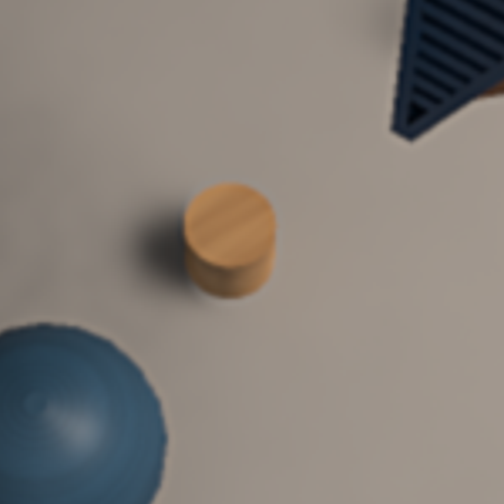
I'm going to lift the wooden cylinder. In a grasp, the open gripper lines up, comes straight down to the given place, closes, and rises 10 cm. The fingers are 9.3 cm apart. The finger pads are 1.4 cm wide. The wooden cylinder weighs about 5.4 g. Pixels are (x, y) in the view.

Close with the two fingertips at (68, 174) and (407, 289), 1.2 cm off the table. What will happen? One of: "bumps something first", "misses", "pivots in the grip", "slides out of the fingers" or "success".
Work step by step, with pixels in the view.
Way in: clear.
The fingers overlap it by 0.9 cm from their tips.
Width at the pads: 2.2 cm
Once gripped, the pads press on it head-on.
Weight: about 5.4 g
Center of mass: (230, 241), 0.3 cm horizontally from the middle of where it's gripped
The pads can hold that.
Answer: success
